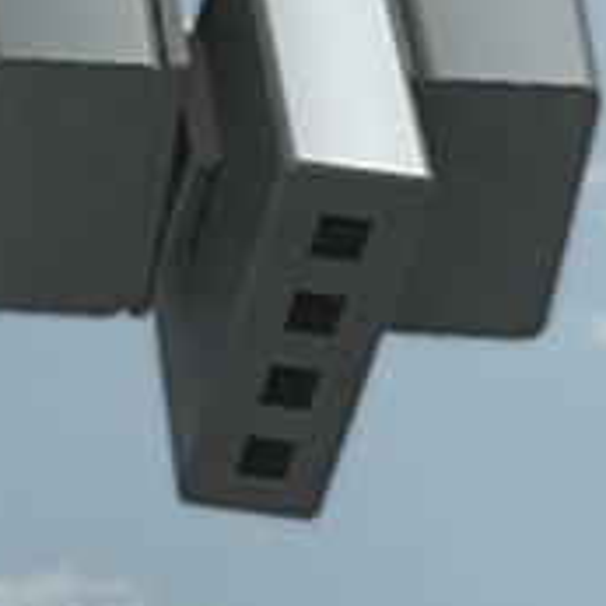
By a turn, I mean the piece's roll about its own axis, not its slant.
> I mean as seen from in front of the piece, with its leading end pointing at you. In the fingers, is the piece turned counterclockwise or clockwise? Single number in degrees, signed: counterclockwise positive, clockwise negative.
-6

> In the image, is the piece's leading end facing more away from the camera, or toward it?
Toward

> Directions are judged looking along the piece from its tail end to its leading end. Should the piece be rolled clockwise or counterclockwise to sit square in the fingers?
Clockwise

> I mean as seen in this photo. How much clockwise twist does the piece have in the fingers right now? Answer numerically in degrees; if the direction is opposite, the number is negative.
6

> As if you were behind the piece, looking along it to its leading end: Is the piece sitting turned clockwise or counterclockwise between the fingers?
Counterclockwise
